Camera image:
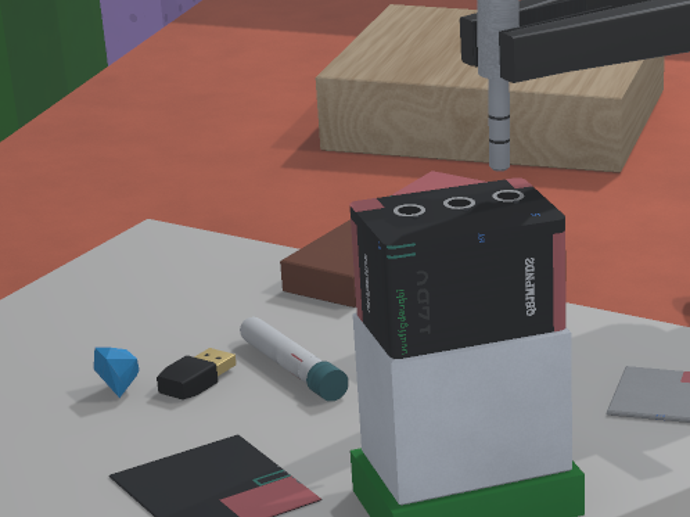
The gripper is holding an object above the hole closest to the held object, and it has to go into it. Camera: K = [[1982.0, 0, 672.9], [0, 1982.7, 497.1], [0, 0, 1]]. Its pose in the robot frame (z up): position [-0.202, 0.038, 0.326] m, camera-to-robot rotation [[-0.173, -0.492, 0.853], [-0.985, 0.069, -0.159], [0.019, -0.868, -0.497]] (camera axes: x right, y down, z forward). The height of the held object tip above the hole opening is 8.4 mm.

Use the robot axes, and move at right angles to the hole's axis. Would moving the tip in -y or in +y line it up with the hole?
-y
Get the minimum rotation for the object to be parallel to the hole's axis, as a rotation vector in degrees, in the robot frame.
[-1, 0, 0]
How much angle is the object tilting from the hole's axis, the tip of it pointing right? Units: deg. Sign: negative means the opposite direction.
-1
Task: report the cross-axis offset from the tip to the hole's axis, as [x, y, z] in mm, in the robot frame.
[-1.4, -2.3, 0.0]
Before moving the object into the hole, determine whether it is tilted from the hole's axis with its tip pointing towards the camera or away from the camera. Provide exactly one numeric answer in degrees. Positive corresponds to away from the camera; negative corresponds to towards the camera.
0
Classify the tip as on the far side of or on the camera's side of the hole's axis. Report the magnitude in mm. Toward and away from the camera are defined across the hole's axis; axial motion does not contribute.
1 mm to the far side
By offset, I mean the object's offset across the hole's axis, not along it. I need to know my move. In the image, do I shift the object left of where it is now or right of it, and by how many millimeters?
Right of it, 2 mm
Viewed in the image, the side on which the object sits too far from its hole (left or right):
Left
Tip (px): (499, 168)
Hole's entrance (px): (508, 195)
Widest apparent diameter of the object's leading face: 14 px
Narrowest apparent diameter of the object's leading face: 5 px
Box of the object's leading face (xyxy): [492, 166, 506, 171]
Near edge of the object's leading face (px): (499, 171)
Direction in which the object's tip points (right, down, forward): [-0.03, 0.87, 0.49]
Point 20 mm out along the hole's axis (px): (506, 133)
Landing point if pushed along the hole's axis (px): (500, 194)
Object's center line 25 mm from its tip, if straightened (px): (497, 89)
